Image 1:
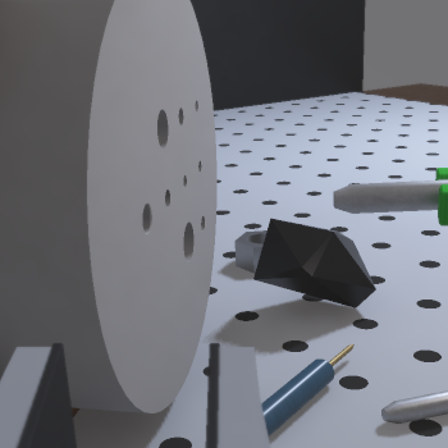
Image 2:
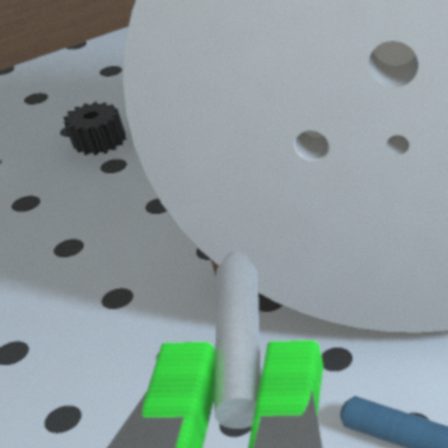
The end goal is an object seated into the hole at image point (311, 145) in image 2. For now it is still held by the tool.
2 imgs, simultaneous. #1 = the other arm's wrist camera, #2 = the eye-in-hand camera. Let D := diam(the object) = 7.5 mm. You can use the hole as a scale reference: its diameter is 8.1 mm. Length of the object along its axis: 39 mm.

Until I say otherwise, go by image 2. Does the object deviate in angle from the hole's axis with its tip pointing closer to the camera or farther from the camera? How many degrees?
Farther, 3.9°
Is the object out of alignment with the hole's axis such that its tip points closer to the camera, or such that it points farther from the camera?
Farther
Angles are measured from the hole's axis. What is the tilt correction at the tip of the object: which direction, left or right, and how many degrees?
Right, 9.0°
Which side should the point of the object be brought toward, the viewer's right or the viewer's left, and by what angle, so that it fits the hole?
The viewer's right, 9.0°
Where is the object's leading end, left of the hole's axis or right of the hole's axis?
Left
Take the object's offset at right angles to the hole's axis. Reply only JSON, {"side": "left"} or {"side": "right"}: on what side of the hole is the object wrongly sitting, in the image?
{"side": "left"}
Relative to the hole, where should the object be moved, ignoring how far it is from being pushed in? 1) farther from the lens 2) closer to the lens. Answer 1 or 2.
1
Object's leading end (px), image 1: (334, 199)
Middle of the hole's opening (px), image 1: (147, 218)
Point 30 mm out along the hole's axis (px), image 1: (252, 221)
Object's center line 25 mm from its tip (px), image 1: (433, 195)
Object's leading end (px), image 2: (236, 259)
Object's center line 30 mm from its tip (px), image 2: (237, 372)
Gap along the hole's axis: 53 mm
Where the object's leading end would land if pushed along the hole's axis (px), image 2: (272, 114)
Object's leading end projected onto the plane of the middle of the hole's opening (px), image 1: (135, 196)
